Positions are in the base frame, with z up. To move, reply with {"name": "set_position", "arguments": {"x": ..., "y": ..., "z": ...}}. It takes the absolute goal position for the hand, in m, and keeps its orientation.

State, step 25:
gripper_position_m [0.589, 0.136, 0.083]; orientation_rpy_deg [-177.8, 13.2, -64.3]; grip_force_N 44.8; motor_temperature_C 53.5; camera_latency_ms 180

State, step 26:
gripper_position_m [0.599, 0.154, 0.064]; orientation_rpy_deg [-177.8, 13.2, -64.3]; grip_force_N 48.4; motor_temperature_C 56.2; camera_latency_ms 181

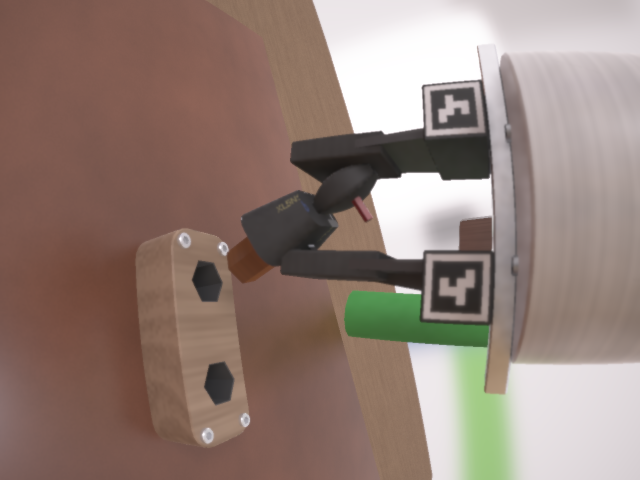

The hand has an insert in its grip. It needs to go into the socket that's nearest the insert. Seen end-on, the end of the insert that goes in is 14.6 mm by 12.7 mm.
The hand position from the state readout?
[0.599, 0.154, 0.064]
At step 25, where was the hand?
[0.589, 0.136, 0.083]
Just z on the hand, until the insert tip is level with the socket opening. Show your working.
Now at [0.599, 0.154, 0.064]
Move by [0.000, 0.000, -0.015]
x: 0.599 + 0.000 = 0.599
y: 0.154 + 0.000 = 0.154
z: 0.064 - 0.015 = 0.049
Answer: {"name": "set_position", "arguments": {"x": 0.599, "y": 0.154, "z": 0.049}}
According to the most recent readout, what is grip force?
48.4 N
